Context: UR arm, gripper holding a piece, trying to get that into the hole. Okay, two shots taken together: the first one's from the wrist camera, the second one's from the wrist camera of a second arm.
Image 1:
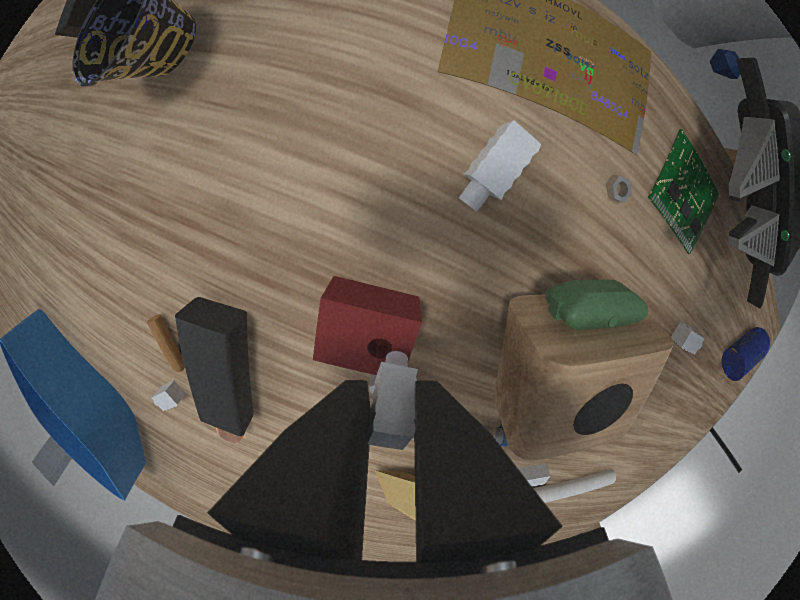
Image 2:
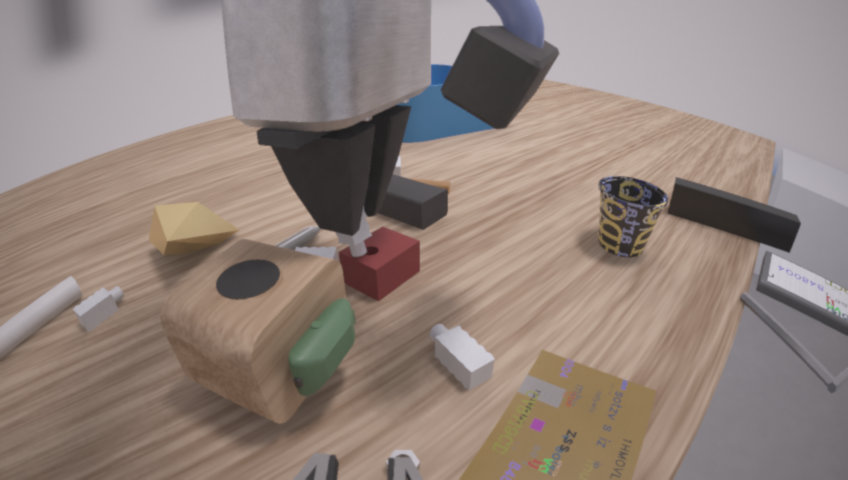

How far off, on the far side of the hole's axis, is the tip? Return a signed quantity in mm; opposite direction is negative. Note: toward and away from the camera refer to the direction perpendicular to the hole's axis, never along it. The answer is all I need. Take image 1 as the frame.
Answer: 2
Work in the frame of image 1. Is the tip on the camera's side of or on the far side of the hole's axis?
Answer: Far side
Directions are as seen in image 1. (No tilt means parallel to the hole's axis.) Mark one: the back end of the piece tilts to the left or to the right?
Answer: left
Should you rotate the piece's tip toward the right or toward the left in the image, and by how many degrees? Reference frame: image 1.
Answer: Toward the left, 2°
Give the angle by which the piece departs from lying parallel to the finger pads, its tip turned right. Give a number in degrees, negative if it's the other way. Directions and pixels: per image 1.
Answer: 3
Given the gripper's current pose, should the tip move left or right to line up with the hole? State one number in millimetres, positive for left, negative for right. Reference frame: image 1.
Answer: 6
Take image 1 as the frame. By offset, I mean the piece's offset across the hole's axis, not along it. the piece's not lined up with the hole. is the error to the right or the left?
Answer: to the right
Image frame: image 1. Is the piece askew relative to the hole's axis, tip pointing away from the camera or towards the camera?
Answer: Towards
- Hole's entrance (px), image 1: (379, 348)
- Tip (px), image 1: (397, 357)
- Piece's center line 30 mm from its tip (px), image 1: (389, 438)
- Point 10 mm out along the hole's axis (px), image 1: (377, 367)
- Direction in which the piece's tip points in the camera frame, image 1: [0.06, -0.65, 0.76]
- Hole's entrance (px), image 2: (370, 250)
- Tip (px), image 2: (359, 253)
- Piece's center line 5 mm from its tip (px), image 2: (356, 244)
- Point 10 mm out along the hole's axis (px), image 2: (368, 233)
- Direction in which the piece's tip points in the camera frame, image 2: [0.22, 0.91, 0.35]
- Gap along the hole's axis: 1 mm
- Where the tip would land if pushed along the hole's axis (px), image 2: (359, 255)
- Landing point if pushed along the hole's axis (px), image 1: (397, 355)
